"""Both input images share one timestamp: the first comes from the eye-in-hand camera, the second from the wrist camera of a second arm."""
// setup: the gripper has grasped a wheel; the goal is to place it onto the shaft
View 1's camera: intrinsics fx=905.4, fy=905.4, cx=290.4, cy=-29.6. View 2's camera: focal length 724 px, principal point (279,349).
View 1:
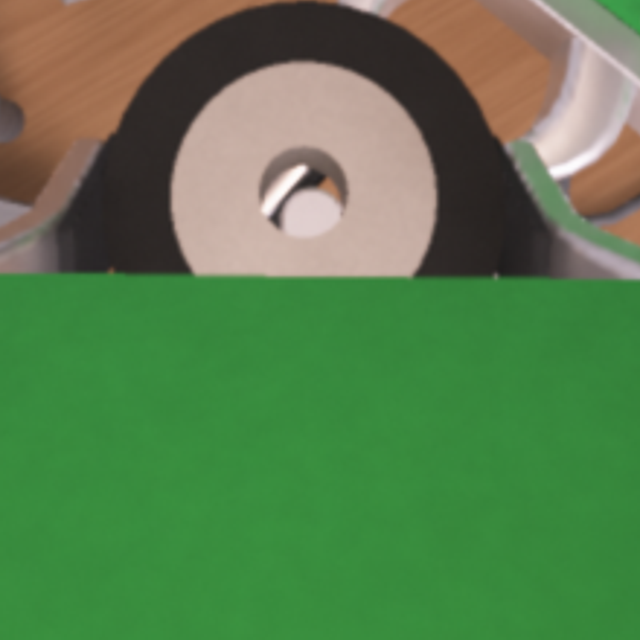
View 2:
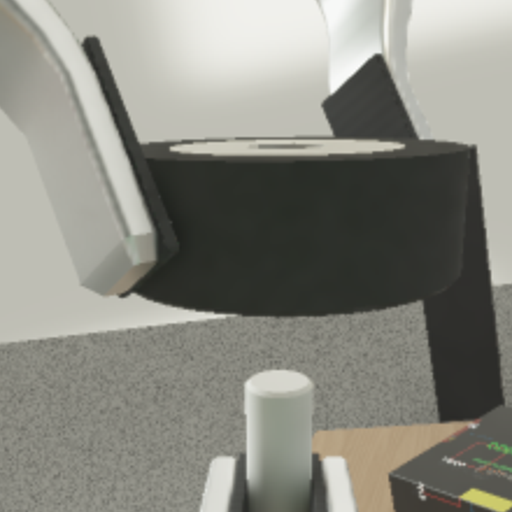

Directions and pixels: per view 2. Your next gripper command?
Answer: Move the wheel 1.0 mm left and 0.9 mm toward the camera. Then push it straight on.
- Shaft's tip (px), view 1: (312,220)
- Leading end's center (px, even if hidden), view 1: (302,206)
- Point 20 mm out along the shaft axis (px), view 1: (315,199)
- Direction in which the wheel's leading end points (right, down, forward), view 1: [0.00, 0.36, 0.93]
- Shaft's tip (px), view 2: (279,380)
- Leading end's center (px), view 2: (288,270)
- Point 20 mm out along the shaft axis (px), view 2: (279,215)
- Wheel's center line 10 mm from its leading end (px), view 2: (287,183)
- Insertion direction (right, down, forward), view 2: [0.00, 0.94, 0.33]
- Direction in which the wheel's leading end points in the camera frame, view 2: [0.01, 0.94, 0.33]
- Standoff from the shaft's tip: 13.4 mm
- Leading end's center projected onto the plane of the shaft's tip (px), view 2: (287,378)
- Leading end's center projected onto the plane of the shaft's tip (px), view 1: (302,219)

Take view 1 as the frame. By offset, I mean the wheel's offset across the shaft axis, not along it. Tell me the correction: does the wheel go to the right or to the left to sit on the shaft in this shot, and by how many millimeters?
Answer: To the right, 1.3 millimeters
